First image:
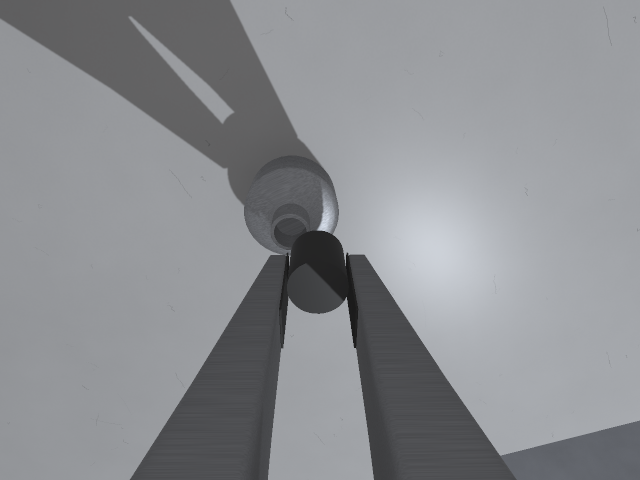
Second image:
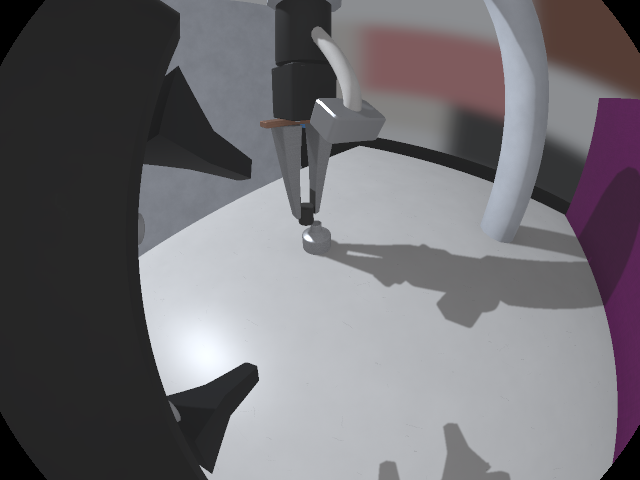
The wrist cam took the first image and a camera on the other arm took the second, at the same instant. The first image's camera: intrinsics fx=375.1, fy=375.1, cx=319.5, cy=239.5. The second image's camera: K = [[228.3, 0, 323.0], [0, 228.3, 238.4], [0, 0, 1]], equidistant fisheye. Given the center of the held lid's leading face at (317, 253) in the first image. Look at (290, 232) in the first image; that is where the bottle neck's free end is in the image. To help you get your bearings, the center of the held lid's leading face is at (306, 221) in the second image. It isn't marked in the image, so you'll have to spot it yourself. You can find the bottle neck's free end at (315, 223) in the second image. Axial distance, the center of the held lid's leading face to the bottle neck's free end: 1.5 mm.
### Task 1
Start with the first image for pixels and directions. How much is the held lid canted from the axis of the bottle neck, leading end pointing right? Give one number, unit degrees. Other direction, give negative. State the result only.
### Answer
1

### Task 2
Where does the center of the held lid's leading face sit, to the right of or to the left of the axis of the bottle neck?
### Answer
right

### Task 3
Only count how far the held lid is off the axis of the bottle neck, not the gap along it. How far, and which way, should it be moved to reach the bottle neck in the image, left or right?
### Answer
9.5 mm left

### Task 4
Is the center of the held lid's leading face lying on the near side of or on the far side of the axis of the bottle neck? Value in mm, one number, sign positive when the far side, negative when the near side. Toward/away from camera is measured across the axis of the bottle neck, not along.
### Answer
7.7

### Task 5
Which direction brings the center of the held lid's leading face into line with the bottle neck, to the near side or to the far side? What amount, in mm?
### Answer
near side, 7.7 mm

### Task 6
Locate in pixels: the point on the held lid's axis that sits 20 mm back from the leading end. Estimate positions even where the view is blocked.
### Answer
(317, 283)

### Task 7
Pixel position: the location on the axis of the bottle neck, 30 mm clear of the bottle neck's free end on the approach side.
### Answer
(287, 277)

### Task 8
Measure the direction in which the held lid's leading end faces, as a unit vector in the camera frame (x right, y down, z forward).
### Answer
[-0.02, -0.43, 0.90]

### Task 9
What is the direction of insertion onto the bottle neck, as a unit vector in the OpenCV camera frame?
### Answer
[-0.04, -0.44, 0.90]

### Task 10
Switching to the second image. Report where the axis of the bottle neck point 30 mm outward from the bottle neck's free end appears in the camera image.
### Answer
(315, 202)

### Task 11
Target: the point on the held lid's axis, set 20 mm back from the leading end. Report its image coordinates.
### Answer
(305, 207)

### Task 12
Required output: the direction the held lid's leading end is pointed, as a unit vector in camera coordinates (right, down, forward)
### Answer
[-0.01, 0.80, 0.60]

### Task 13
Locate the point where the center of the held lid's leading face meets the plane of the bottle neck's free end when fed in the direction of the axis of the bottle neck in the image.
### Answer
(306, 222)

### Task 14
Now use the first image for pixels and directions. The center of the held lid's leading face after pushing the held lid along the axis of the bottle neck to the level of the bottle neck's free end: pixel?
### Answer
(317, 251)

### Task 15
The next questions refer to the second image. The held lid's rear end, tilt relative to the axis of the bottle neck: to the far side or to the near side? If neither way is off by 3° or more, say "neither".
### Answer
neither
